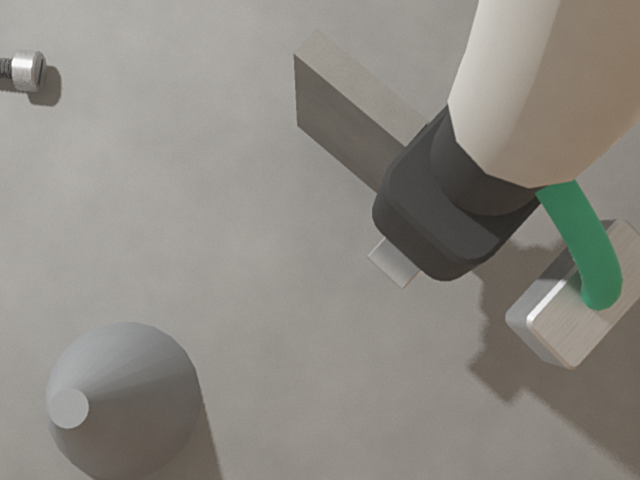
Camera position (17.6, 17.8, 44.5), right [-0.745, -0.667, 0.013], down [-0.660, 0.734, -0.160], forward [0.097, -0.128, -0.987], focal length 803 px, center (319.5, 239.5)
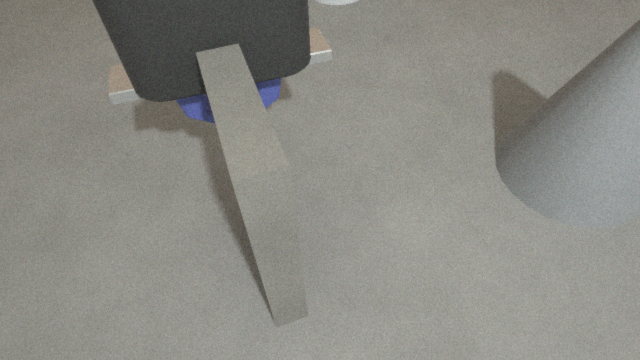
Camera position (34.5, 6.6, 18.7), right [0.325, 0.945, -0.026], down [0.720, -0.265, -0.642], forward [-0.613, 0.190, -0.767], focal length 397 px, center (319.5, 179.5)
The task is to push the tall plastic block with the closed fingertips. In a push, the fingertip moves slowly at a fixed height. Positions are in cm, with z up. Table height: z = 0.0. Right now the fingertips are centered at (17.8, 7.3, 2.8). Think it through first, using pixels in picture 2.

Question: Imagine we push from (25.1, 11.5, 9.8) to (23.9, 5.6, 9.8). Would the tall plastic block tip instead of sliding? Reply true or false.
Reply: Center of mass: (259, 202)
Path: (372, 108) to (193, 129)
The push is 9.8 cm up, and the edge of the base is 0.9 cm past the center of mass.
Tipping takes table friction over about 0.1, and most tables have more.
Answer: true
